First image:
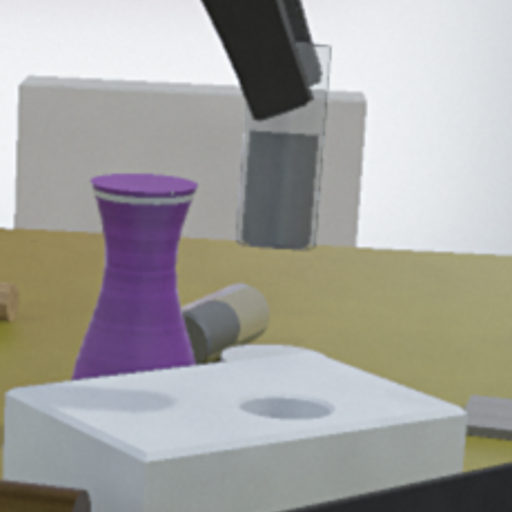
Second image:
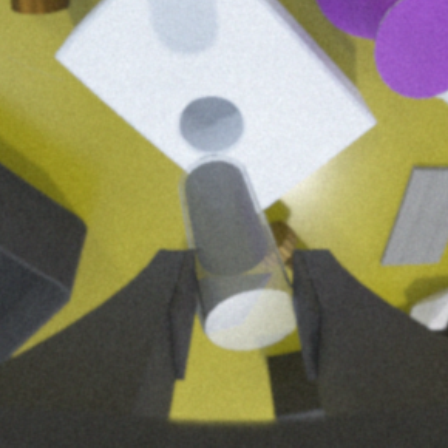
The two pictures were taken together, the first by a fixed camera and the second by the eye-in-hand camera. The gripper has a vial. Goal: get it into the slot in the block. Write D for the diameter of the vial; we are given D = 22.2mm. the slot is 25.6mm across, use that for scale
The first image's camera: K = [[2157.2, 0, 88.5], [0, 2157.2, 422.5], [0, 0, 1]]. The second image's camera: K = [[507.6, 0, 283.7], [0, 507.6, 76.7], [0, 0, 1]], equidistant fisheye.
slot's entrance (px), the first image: (285, 405)
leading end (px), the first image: (275, 247)
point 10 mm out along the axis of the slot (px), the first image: (287, 371)
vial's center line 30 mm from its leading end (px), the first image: (283, 136)
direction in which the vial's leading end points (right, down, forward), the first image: [-0.07, 0.99, 0.14]
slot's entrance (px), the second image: (211, 126)
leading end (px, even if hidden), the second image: (213, 182)
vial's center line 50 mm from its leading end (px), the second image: (249, 305)
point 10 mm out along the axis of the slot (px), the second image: (211, 139)
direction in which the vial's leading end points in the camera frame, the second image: [-0.27, -0.41, 0.87]
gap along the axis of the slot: 44.5 mm
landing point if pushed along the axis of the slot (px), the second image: (212, 113)
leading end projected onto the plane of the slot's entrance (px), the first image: (265, 403)

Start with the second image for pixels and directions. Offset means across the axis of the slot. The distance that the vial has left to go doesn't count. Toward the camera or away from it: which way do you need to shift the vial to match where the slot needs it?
Away

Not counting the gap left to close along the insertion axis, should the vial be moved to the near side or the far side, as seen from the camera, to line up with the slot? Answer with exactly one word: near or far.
far

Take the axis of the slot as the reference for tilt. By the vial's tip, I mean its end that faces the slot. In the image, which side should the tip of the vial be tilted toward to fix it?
Right

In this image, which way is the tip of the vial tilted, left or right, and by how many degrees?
Left, 8 degrees

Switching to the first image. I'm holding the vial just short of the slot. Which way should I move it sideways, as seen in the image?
Right.
